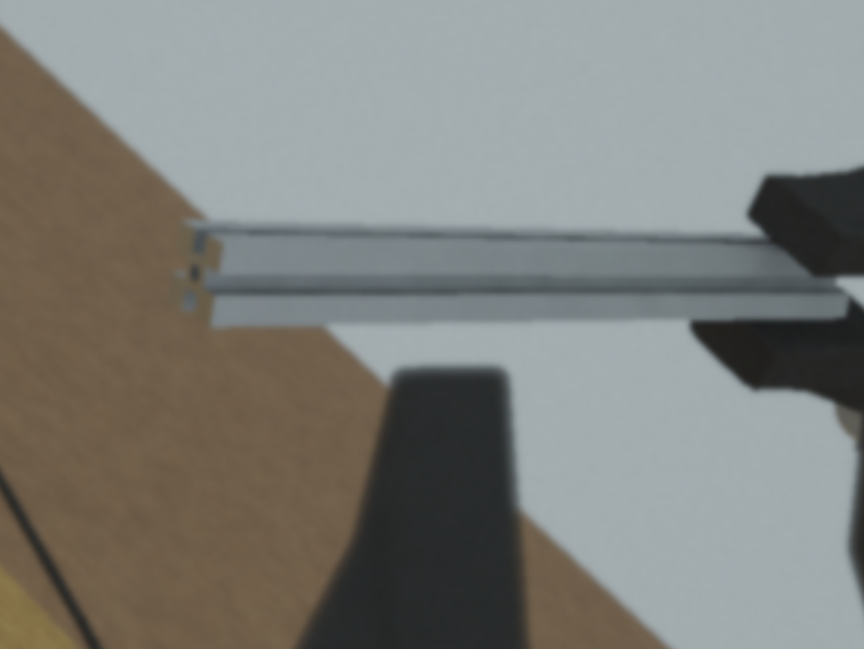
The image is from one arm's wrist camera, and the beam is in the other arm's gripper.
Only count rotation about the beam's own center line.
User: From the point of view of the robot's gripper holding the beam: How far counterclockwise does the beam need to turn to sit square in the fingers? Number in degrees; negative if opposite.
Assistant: +18
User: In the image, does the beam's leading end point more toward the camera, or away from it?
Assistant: Toward
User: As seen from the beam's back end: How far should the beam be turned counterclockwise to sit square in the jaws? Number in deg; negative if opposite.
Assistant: +18
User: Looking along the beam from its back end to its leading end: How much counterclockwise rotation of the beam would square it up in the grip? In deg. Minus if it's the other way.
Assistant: +18
